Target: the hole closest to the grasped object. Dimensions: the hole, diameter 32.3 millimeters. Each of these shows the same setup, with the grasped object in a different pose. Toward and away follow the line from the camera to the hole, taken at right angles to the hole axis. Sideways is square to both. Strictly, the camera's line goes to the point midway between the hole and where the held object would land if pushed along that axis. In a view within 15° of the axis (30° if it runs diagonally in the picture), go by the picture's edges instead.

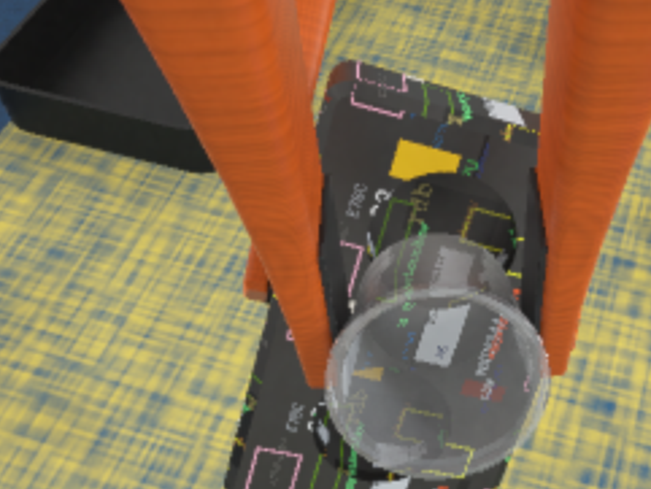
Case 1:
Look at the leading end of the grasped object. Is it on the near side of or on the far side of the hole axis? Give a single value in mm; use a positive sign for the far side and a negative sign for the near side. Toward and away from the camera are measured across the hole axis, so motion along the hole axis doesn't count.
-0.8
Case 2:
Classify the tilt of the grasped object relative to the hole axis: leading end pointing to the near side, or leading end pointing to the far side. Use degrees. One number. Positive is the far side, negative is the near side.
0.2
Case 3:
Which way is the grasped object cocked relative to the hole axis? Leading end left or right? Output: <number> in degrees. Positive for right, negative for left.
2.0

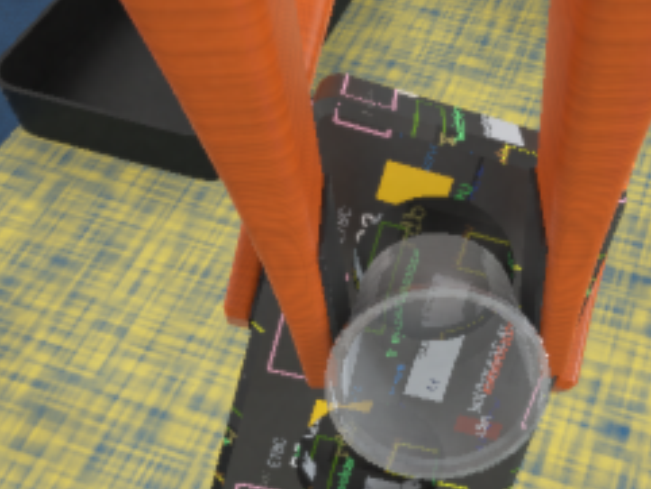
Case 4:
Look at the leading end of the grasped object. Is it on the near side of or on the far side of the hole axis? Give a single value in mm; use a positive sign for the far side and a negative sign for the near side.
0.0
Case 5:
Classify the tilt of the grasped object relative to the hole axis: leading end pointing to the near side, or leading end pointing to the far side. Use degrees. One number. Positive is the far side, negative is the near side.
0.0
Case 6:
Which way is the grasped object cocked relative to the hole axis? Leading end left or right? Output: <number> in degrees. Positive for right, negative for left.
0.0

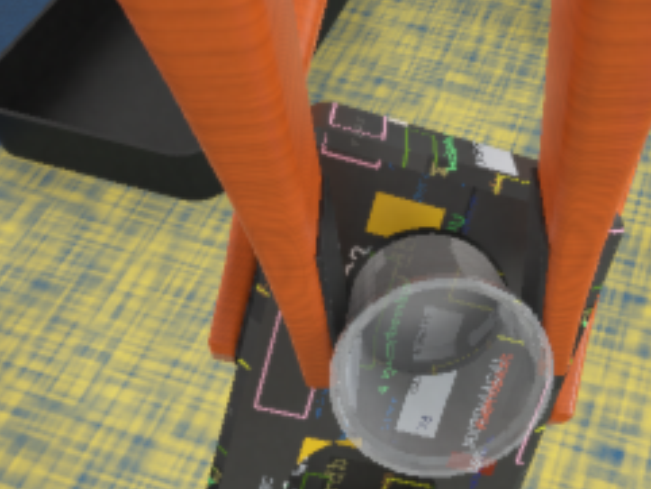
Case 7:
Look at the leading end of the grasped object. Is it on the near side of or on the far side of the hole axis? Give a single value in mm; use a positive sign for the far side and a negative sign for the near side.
-2.9
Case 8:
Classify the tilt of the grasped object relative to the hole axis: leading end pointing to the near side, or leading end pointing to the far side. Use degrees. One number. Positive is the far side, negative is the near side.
2.6
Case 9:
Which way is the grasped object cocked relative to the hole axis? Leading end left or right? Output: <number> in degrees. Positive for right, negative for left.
-4.0

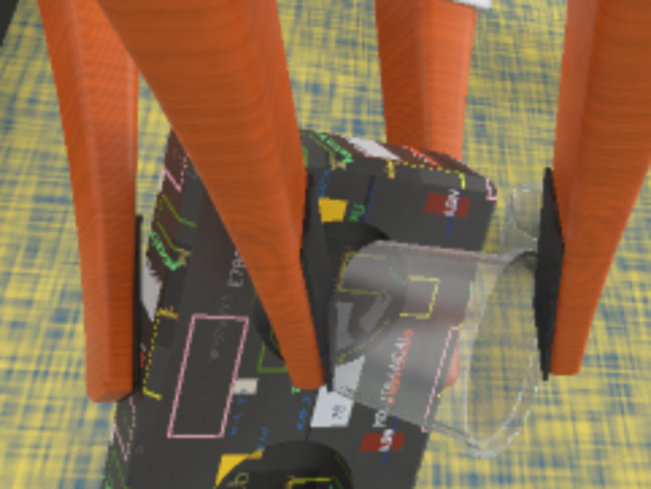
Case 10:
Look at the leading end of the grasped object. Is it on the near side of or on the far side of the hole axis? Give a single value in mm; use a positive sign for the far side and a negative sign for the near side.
-3.7
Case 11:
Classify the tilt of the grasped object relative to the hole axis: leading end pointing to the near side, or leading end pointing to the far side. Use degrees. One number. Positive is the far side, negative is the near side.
-20.1
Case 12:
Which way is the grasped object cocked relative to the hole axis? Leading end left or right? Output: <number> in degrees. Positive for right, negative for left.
-29.2

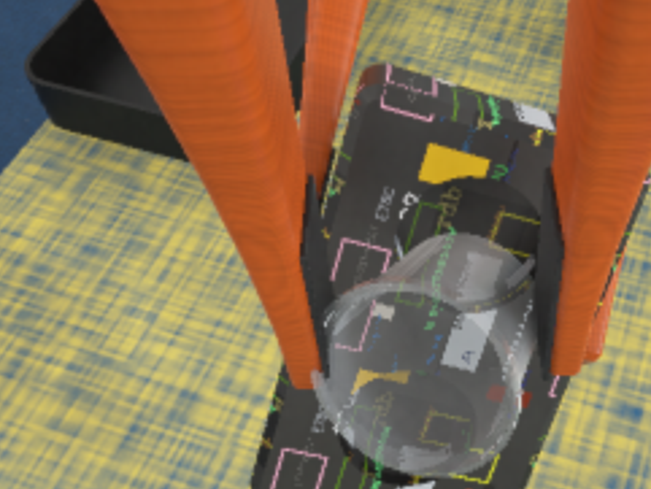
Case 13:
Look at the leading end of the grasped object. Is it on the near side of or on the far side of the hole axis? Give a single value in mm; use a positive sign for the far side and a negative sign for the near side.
-1.1
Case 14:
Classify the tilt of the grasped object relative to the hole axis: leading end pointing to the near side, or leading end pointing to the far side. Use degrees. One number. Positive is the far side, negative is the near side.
2.9
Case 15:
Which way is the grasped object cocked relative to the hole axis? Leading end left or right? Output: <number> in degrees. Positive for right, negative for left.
21.0

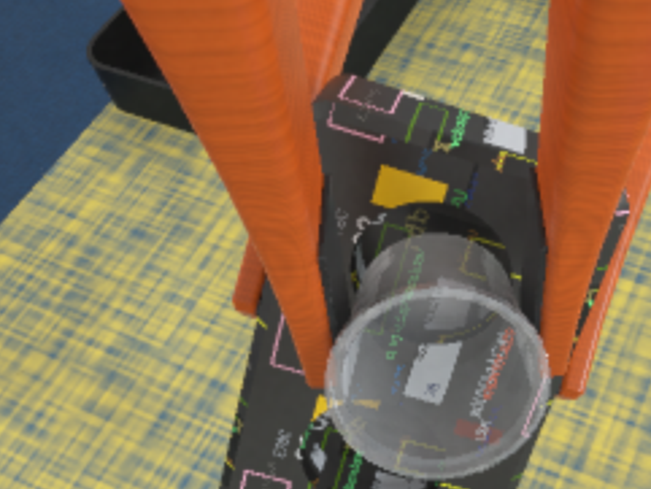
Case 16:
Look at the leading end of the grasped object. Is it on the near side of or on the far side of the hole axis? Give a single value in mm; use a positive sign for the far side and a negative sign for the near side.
-1.3
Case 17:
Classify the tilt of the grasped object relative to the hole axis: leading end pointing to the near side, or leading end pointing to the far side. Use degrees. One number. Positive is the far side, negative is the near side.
3.4
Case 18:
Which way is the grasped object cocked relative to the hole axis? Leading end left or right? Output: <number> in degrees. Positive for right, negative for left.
-6.8

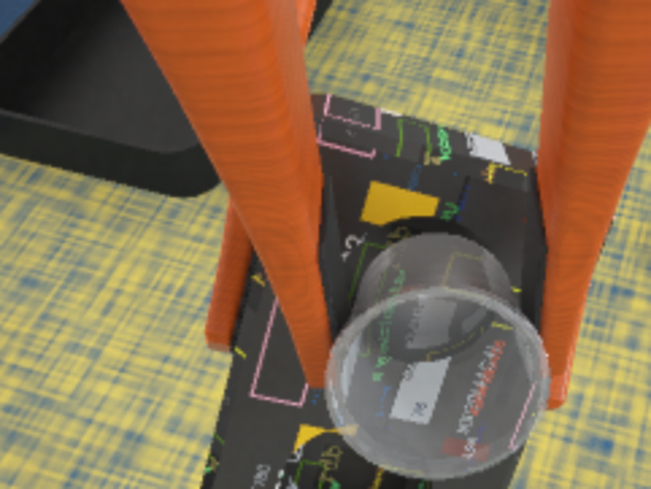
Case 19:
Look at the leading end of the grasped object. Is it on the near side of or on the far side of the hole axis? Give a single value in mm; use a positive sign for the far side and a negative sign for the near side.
-2.4
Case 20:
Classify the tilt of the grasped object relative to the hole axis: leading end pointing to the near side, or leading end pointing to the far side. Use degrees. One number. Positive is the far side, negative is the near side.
-0.5
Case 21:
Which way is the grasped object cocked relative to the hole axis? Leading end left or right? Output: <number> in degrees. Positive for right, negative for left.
1.9

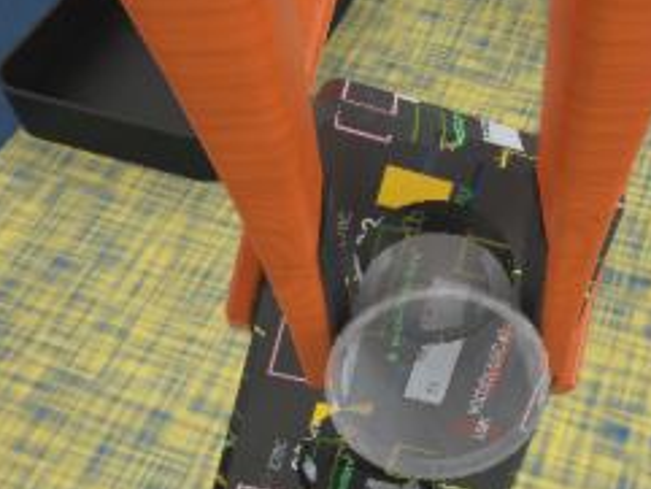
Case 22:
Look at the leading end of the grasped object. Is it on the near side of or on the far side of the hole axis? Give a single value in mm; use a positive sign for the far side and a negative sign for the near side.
-1.2
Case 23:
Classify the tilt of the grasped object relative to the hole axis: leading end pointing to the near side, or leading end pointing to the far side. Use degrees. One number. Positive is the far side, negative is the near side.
0.0
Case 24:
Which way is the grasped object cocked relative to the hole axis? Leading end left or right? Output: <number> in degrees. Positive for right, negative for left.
0.0
